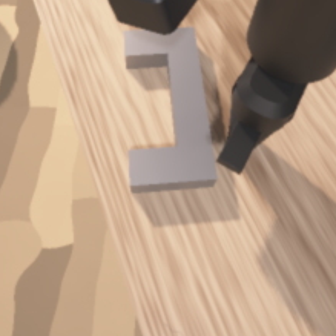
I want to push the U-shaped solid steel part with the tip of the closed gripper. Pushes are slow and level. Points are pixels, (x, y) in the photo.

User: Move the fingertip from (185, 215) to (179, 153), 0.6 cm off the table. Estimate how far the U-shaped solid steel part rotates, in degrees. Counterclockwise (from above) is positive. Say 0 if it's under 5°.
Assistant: 0
